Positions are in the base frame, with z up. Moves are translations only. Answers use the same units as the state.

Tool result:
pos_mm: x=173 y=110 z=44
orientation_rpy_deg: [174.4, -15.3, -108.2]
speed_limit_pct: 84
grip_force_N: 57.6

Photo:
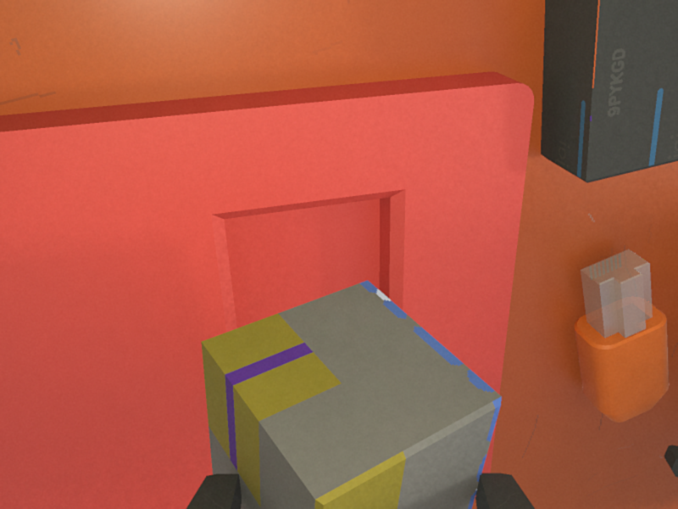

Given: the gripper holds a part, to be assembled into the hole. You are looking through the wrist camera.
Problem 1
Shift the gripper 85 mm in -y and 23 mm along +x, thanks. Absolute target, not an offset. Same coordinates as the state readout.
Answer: x=196 y=25 z=44
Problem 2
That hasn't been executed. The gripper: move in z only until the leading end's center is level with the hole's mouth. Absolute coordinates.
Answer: x=173 y=110 z=28
